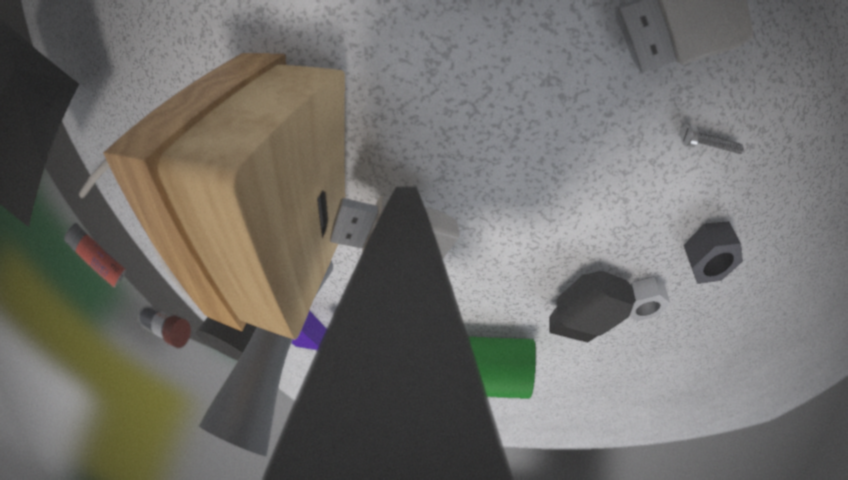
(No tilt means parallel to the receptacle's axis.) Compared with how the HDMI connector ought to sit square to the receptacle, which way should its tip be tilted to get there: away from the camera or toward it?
Away from the camera
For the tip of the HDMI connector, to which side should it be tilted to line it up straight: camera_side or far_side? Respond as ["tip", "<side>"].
["tip", "far_side"]
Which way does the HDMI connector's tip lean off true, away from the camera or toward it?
Toward
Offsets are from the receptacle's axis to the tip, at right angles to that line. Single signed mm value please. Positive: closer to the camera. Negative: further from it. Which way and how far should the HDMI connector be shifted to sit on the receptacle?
-2
